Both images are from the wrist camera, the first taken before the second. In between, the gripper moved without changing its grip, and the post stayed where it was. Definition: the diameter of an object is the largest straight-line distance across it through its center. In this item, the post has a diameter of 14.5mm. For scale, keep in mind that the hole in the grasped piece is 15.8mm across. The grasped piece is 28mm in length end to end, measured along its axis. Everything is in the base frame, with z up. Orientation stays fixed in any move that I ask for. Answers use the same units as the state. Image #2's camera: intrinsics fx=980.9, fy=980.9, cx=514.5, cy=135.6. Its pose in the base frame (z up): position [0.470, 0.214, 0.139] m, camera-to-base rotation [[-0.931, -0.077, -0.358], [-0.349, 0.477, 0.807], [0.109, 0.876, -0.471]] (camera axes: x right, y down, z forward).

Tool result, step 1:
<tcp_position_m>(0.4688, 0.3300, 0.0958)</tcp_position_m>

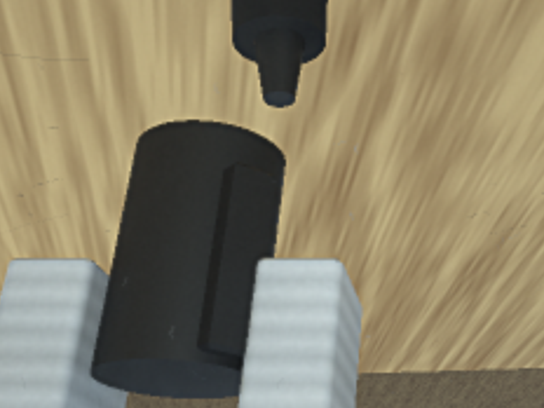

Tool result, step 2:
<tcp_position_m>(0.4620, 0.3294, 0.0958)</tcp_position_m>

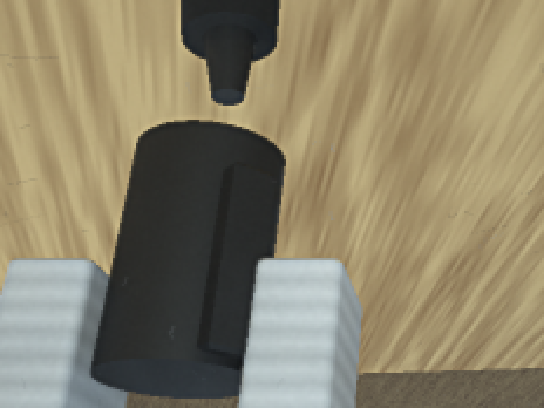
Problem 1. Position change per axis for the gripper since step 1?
(-0.0068, -0.0006, 0.0000)
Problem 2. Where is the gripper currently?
(0.4620, 0.3294, 0.0958)
